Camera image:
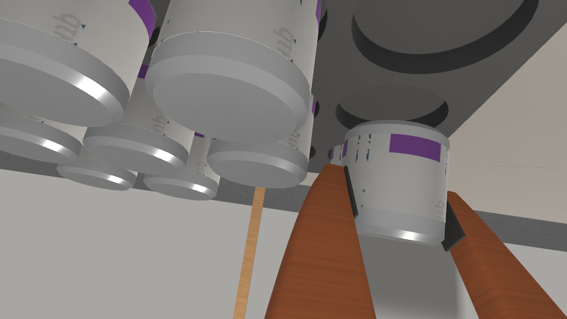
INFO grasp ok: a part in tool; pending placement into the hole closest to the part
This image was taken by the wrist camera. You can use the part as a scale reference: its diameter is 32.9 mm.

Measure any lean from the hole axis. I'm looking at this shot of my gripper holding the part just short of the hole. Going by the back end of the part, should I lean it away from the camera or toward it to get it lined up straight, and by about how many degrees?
Toward the camera, 6°
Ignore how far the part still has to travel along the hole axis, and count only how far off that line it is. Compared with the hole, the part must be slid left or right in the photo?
Left
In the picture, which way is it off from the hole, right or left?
right
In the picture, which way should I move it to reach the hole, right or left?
left
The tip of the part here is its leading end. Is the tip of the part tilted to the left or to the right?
The tip is tilted to the right.
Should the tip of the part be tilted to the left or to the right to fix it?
The tip should be tilted to the left.
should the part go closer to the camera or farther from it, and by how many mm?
closer to the camera, 1.6 mm
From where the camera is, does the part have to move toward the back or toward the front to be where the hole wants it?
front
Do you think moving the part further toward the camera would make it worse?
No
